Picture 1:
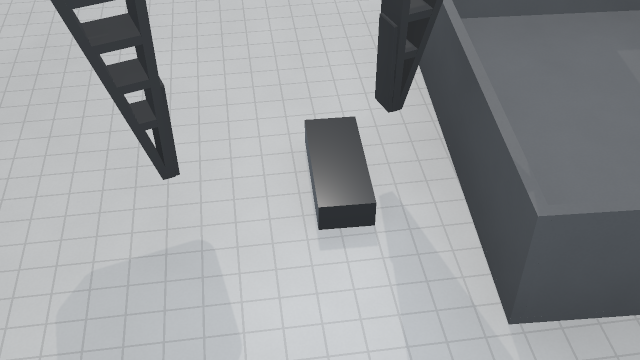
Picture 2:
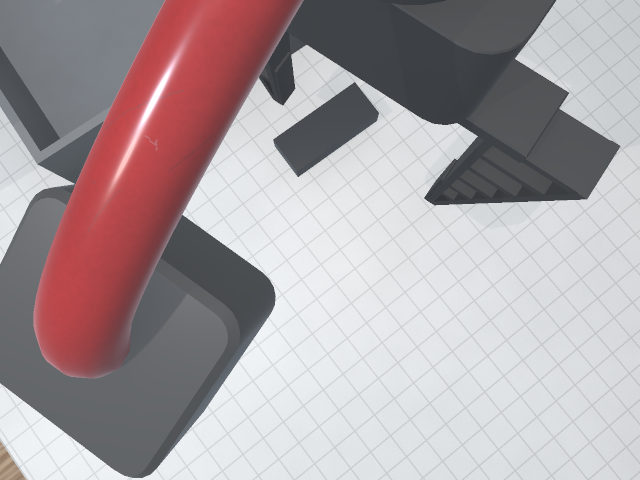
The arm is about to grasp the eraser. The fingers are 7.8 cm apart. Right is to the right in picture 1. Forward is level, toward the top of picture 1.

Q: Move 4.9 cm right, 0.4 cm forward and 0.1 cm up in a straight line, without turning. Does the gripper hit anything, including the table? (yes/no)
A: yes
